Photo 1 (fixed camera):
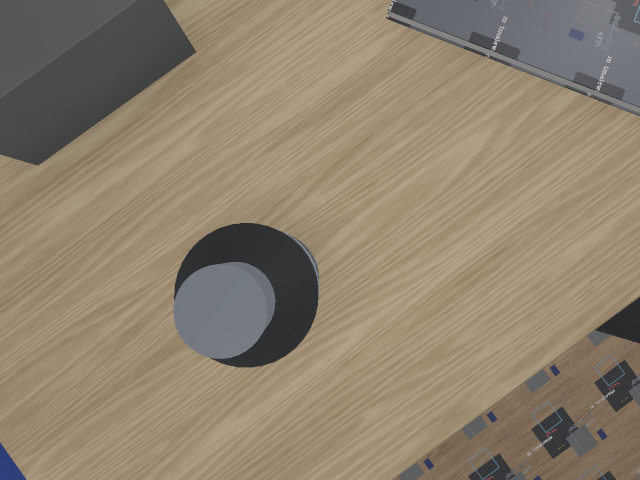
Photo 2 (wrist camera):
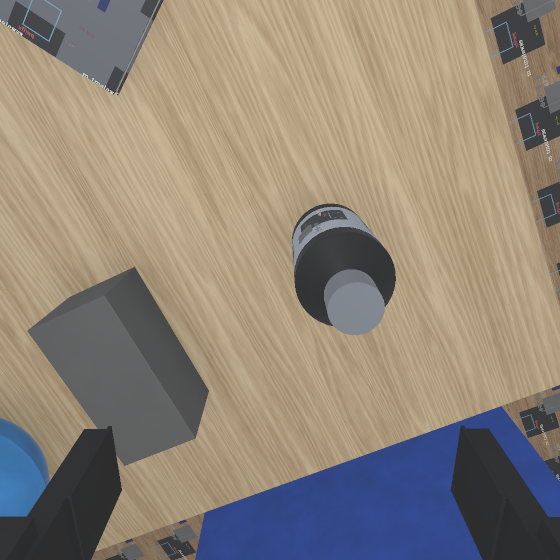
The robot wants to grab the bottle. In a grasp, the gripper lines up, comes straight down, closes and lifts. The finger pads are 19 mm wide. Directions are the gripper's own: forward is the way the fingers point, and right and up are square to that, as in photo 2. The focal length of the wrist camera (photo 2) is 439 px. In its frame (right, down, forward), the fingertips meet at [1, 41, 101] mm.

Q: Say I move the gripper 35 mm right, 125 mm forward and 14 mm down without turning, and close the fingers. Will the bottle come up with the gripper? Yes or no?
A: Yes

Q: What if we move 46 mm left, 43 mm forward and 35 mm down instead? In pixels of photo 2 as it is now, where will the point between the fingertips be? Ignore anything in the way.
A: [153, 451]

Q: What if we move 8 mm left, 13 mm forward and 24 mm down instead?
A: [256, 495]
